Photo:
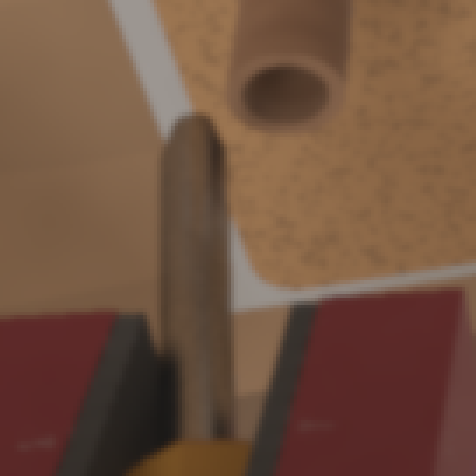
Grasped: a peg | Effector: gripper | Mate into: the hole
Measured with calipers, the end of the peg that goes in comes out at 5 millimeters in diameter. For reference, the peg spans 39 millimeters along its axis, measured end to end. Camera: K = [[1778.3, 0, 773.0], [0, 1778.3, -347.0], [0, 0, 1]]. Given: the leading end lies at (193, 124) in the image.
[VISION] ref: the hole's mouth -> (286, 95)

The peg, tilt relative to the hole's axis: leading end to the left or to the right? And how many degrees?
Left, 8°
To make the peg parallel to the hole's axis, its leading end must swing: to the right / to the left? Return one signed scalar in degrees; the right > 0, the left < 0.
8
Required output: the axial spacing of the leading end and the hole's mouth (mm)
1.1 mm
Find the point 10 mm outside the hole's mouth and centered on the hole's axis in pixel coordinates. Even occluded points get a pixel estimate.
(273, 198)
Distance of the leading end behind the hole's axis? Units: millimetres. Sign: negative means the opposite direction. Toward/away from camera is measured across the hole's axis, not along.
2.7
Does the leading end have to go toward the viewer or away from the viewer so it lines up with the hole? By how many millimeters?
Toward, 2.7 mm
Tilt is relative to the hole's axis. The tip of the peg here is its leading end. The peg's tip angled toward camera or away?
toward
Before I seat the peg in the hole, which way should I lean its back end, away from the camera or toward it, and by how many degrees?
Toward the camera, by 6 degrees.
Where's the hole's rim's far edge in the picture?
(281, 124)
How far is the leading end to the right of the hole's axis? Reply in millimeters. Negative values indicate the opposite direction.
-6.6
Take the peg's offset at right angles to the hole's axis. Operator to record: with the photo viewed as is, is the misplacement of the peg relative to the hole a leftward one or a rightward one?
Leftward
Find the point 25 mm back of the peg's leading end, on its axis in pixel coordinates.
(197, 439)
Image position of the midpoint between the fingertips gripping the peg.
(236, 364)
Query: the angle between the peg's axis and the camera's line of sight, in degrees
55°
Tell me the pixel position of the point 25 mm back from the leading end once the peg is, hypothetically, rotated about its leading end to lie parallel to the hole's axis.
(143, 419)
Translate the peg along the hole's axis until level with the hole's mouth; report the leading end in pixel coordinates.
(195, 112)
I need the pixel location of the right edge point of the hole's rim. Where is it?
(329, 98)
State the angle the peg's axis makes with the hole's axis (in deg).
10°
